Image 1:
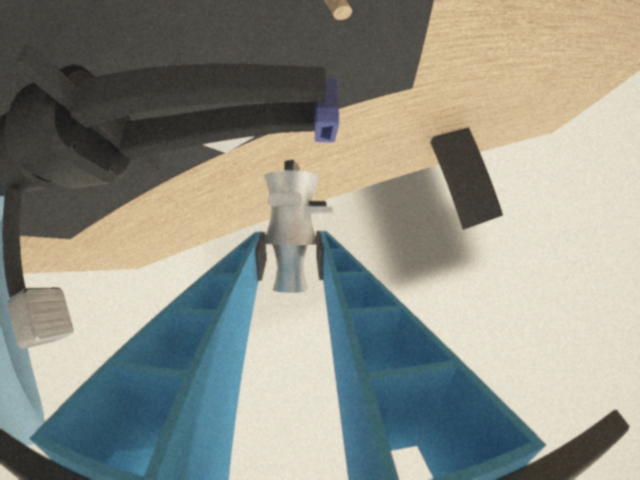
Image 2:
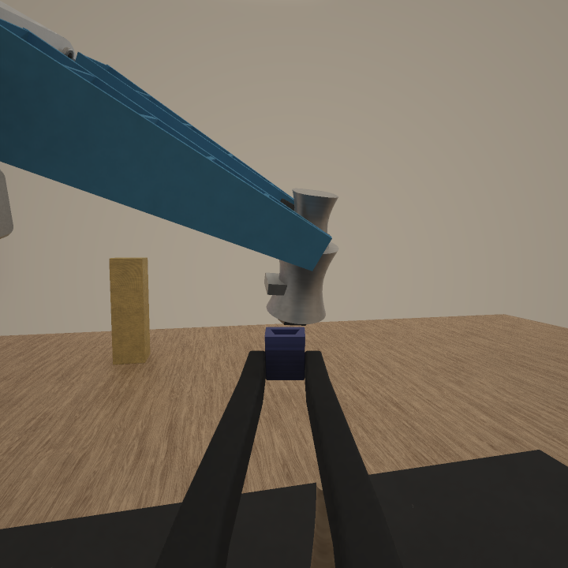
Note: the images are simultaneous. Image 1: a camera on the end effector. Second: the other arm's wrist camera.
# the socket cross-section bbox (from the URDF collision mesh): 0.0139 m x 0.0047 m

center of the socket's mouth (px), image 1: [326, 133]
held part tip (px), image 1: [291, 163]
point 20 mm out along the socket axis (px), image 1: [326, 176]
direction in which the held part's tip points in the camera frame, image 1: [0.01, -1.00, -0.02]
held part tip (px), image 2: [294, 322]
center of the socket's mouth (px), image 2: [285, 331]
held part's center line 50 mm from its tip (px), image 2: [313, 202]
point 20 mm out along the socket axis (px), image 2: [284, 292]
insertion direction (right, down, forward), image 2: [0.00, 0.93, 0.37]
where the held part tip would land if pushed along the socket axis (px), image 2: [293, 349]
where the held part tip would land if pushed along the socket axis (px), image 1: [292, 136]
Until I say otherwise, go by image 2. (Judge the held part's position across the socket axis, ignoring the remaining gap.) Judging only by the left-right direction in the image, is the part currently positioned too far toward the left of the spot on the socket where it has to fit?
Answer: No
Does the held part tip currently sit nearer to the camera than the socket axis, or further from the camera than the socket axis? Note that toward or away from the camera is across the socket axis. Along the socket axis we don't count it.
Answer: nearer
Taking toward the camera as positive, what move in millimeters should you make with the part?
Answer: -14.6 mm
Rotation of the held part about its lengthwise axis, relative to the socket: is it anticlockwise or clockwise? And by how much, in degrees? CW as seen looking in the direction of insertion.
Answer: anticlockwise, 10.0°
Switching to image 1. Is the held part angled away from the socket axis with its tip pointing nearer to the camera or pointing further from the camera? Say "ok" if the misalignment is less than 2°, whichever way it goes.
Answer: nearer
